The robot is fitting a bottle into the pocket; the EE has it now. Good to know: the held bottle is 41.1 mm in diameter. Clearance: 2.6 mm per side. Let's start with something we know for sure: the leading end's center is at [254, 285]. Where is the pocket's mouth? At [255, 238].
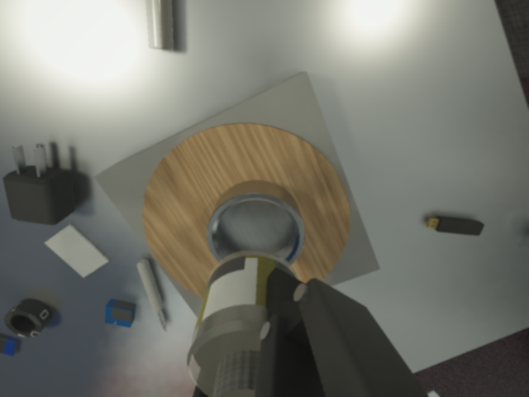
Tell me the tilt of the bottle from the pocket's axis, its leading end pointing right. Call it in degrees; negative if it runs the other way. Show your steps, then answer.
Leading end at [254, 285]
30 mm back along its center line: [250, 341]
If it were straight, that would be at [250, 341]
The difference has a component of 0.0 px right
At about 2.77 px/mm, that's 0.0 / 2.77 = 0.0 mm
Its tail end leans asin(0.0 / 30) = 0° that way
Final answer: 0
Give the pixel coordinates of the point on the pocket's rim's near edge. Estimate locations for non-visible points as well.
[258, 201]
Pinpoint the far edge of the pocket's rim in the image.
[253, 271]
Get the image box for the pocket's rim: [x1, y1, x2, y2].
[215, 201, 296, 271]
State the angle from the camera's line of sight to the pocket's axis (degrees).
31 deg
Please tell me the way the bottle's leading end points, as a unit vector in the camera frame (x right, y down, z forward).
[0.01, -0.40, 0.92]
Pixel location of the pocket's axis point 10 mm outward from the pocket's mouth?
[255, 248]
